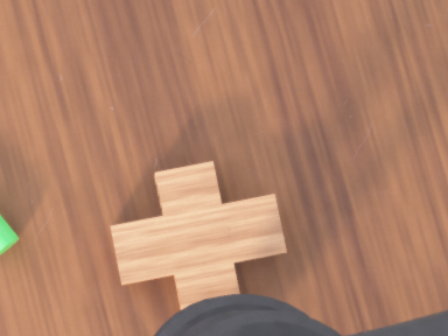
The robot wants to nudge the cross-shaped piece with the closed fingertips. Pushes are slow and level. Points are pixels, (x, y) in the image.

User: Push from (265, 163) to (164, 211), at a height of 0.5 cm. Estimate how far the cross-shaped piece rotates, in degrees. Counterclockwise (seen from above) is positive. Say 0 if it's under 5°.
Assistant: 38
